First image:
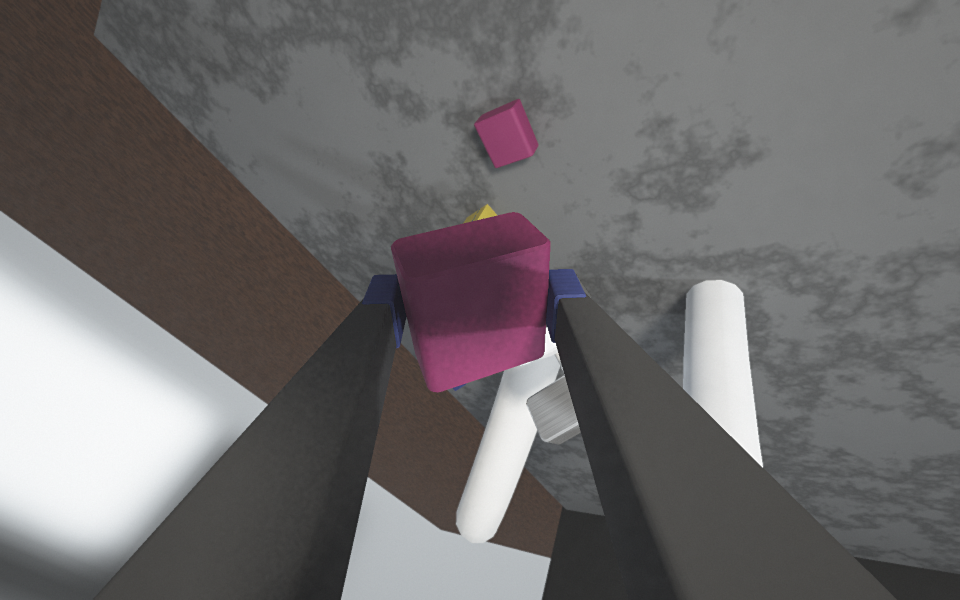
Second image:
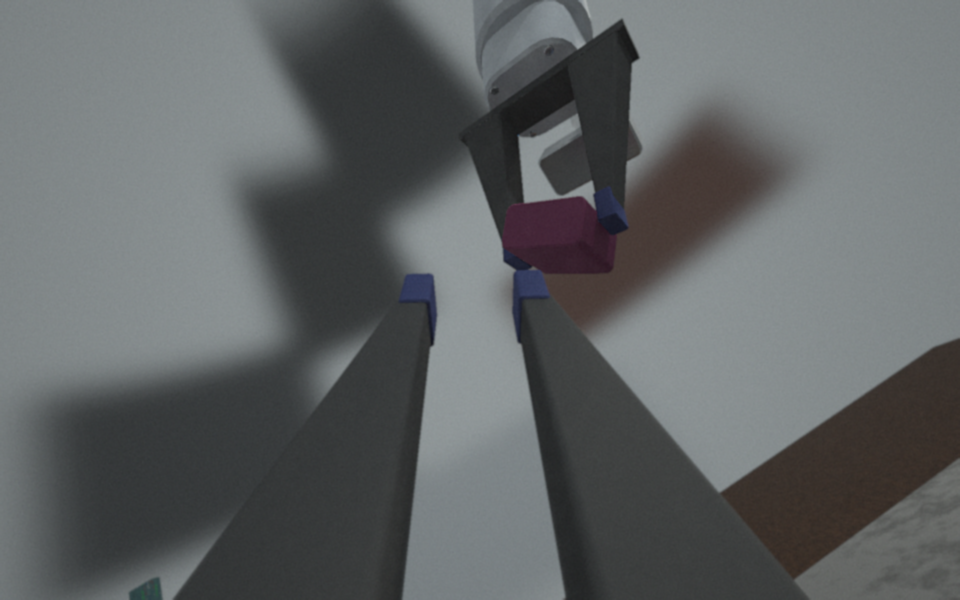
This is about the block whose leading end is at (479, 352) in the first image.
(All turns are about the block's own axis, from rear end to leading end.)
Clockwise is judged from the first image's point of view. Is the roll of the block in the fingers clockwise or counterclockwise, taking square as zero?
counterclockwise
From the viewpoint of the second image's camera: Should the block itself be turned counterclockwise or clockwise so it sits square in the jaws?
counterclockwise
